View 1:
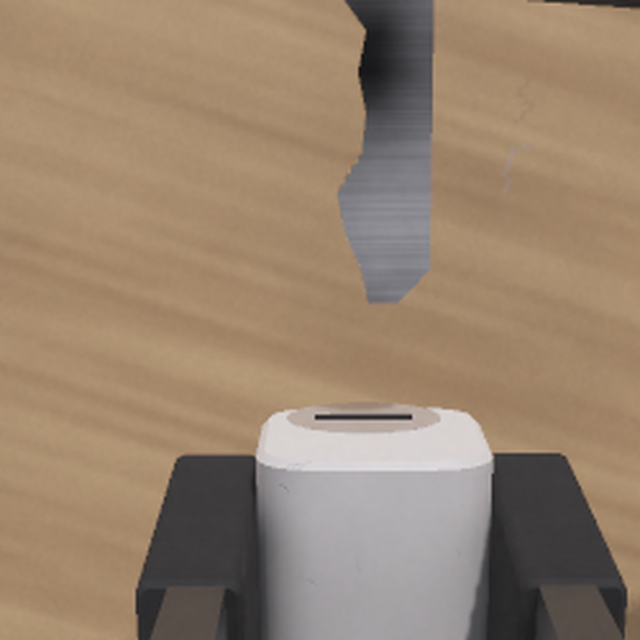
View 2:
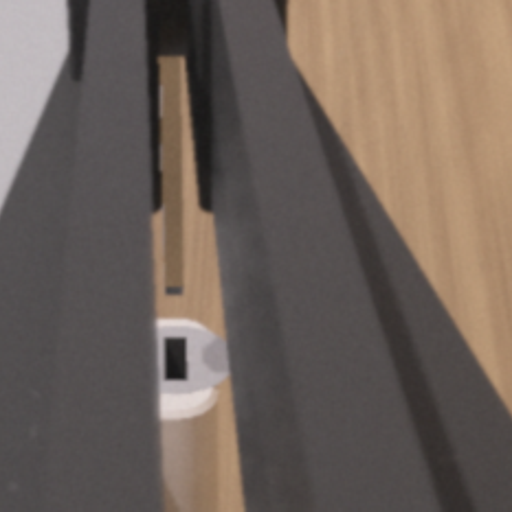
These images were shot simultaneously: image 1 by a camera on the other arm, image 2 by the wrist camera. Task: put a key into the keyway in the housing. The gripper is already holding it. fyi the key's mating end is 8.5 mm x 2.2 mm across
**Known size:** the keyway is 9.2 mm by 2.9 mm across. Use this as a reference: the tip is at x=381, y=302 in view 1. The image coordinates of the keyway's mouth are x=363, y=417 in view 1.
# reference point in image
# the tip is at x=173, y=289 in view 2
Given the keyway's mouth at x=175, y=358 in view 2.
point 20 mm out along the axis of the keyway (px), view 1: x=364, y=199
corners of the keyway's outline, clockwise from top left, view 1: x=315, y=414, x=411, y=414, x=413, y=420, x=315, y=420
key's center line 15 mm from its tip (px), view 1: x=383, y=132
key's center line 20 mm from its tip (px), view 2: x=171, y=138
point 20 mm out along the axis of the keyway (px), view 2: x=173, y=214
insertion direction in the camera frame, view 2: [0.02, 0.95, 0.32]
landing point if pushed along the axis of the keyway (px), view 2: x=174, y=366
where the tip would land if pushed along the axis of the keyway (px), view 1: x=381, y=417

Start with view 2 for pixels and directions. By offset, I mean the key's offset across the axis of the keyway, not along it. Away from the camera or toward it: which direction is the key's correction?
Away from the camera.

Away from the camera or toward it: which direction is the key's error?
Toward the camera.

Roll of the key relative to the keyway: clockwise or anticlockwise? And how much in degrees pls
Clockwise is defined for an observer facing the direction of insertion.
2.3° anticlockwise

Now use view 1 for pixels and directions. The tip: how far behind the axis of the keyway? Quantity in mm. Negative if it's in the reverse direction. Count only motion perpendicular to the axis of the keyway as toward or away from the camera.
0.0

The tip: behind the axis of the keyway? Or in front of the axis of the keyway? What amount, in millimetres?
0.0 mm
